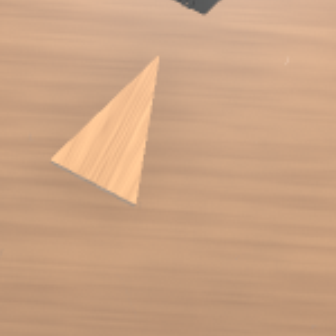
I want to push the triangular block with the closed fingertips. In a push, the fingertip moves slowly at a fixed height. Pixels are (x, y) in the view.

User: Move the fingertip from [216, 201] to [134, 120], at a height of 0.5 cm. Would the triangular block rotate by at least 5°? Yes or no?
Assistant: Yes
